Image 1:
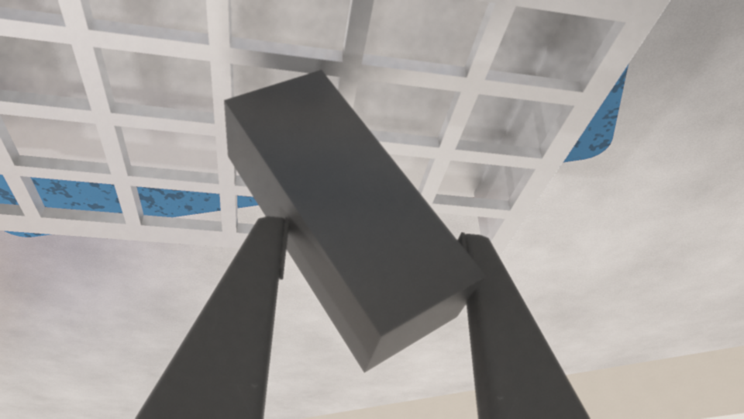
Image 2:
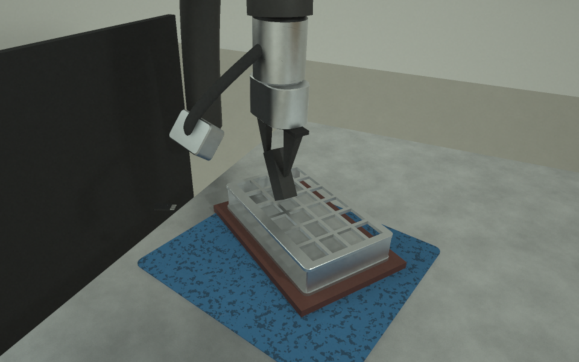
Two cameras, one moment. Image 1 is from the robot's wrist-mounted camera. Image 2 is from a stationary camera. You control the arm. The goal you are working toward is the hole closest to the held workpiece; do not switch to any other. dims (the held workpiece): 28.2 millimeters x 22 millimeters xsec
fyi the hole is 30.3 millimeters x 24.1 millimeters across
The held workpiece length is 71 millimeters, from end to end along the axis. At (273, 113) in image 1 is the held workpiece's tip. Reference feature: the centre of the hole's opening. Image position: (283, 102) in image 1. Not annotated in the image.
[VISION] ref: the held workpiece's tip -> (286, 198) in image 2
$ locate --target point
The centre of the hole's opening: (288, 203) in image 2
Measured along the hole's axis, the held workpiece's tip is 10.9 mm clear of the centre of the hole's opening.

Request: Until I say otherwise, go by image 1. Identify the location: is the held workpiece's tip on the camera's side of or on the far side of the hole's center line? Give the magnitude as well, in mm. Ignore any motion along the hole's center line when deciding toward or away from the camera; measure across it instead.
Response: 5.5 mm to the camera's side

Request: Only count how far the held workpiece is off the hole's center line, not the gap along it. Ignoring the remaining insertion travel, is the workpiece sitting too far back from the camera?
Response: No.

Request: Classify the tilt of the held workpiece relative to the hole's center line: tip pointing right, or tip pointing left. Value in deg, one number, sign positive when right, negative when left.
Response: -33

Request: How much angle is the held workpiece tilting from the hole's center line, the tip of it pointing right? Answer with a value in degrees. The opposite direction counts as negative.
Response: -33

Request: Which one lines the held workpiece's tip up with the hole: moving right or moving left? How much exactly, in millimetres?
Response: 2.5 mm right

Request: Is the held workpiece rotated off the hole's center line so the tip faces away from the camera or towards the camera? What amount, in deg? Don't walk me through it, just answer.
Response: 0°

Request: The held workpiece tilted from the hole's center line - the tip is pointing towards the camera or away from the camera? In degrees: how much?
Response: 0°
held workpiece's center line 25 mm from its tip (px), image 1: (319, 178)
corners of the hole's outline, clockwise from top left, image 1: (230, 63), (339, 77), (330, 136), (232, 125)
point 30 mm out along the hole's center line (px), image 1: (275, 180)
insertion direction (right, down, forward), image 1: [-0.02, -0.80, 0.60]
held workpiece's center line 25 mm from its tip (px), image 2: (281, 181)
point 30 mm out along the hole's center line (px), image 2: (288, 185)
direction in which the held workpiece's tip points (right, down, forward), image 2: [0.24, 0.97, 0.01]
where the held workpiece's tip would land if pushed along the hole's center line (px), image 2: (285, 204)
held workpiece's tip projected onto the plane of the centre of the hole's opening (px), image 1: (276, 87)
